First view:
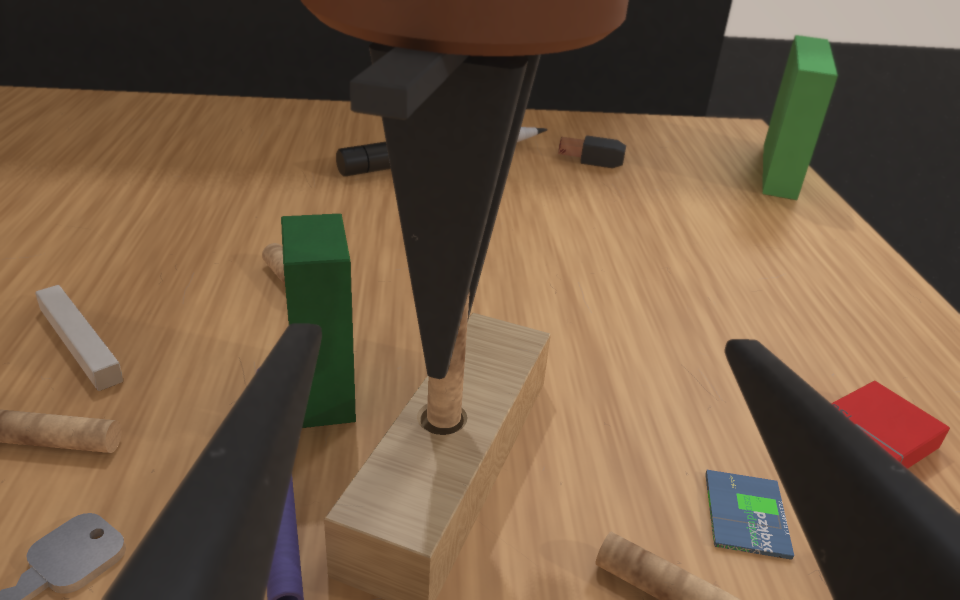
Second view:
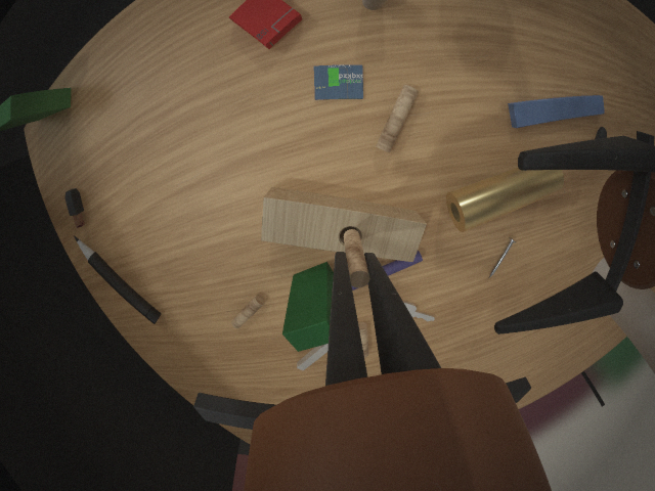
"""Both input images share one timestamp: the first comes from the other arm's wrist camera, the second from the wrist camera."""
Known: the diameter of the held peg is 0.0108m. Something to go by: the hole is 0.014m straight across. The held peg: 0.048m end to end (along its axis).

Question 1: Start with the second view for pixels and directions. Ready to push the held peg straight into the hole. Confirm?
Yes. It's lined up and straight, so guide it straight in.
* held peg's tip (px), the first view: (443, 416)
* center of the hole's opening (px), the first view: (442, 417)
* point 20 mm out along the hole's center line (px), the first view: (444, 368)
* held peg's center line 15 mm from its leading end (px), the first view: (445, 379)
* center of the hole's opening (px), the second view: (350, 236)
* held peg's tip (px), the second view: (351, 236)
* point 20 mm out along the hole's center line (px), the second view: (352, 251)
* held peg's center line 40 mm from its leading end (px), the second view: (357, 270)
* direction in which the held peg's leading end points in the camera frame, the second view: [-0.04, -0.47, 0.88]
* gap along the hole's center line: 1 mm
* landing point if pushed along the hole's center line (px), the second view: (351, 235)
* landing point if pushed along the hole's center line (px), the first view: (443, 419)
